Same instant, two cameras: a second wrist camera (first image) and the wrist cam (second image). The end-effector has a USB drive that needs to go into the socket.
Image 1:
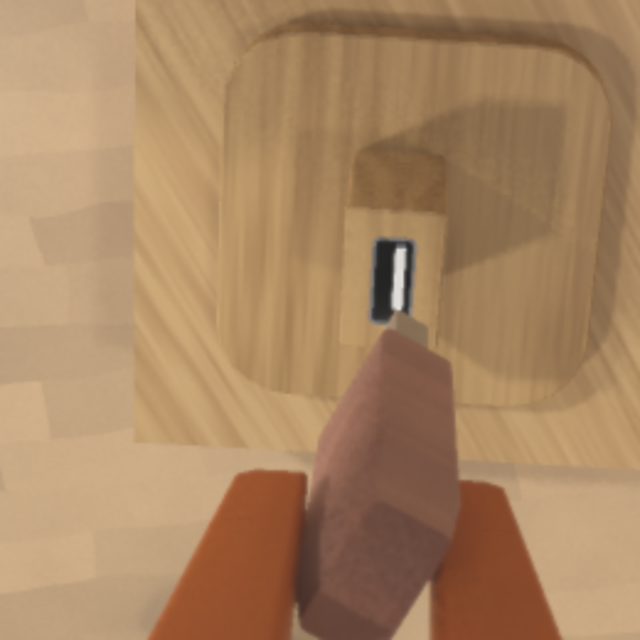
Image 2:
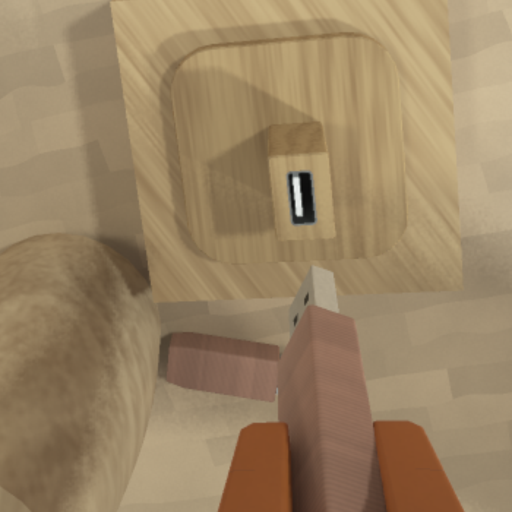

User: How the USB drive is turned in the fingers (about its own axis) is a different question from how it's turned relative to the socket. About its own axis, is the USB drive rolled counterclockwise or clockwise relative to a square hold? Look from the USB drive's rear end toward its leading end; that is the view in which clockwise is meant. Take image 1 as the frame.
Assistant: Clockwise
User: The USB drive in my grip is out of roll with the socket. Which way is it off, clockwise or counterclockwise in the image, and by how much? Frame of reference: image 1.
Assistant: Clockwise, by 27°.
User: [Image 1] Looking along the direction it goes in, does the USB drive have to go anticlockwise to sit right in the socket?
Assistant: Yes
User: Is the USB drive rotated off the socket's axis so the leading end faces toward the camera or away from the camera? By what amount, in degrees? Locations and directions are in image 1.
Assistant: Away, 9°
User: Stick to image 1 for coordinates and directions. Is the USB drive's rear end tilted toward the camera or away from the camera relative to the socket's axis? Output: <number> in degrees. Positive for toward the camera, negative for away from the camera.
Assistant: 9
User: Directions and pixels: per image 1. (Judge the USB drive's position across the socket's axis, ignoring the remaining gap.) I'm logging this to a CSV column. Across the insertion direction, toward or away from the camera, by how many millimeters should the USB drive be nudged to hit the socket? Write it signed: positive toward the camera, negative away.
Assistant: -5.0
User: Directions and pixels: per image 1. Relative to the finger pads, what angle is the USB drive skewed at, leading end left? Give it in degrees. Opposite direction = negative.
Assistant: 0
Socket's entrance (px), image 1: (392, 281)
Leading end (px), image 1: (387, 358)
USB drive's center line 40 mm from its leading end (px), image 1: (377, 531)
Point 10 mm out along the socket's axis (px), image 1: (390, 317)
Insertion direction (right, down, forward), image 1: [-0.01, -0.29, 0.96]
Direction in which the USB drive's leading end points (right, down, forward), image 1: [-0.01, -0.14, 0.99]
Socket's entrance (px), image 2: (301, 198)
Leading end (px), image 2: (310, 291)
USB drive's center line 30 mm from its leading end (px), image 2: (324, 438)
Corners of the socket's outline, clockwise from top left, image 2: (287, 173), (310, 172), (315, 222), (293, 223)
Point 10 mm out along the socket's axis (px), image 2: (303, 219)
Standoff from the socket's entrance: 28.7 mm
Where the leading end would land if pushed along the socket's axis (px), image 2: (304, 218)
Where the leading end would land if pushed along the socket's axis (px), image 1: (393, 249)
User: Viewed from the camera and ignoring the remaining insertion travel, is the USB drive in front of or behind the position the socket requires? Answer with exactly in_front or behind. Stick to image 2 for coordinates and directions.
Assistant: behind
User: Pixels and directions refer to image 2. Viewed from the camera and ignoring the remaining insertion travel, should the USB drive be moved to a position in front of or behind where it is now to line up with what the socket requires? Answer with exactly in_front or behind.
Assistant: in_front
